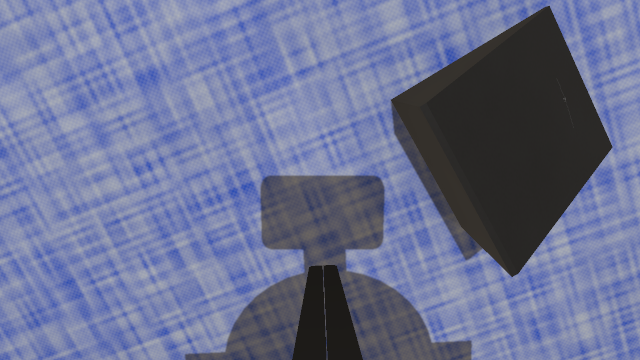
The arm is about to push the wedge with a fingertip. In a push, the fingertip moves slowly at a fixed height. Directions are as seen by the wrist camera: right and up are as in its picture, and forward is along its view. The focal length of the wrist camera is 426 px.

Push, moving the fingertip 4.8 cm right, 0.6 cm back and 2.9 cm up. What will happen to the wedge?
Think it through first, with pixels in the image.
The push goes from [323, 270] to [491, 175].
In the image, it goes mostly right.
The center of mass is at [495, 141]. Projected to the push's height, it's at [528, 152].
The push's line passes through the center of mass.
Pushing right, through the center of mass, slides it with almost no turn.
Answer: It slides along with almost no turn.

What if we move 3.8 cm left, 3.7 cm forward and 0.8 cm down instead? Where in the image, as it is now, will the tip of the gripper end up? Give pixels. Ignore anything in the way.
[224, 271]
